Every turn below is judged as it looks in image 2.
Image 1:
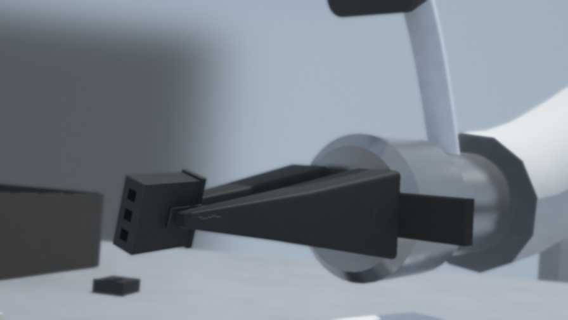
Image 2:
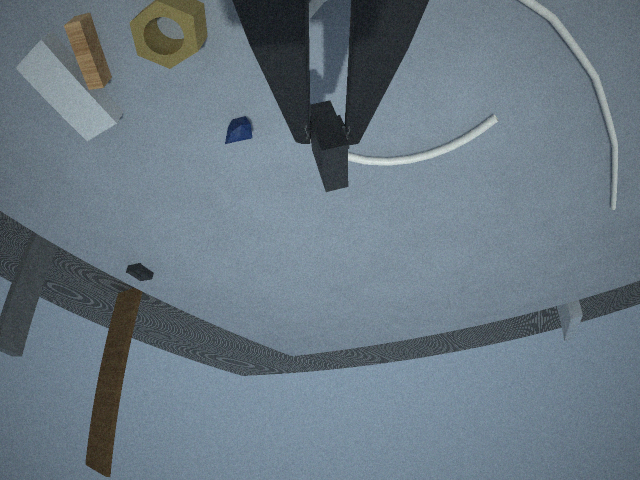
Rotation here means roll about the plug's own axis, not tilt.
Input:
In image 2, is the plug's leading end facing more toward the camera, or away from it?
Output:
away

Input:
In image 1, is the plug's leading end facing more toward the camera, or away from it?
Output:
toward

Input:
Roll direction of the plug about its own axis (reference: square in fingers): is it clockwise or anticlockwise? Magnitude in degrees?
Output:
16 degrees anticlockwise
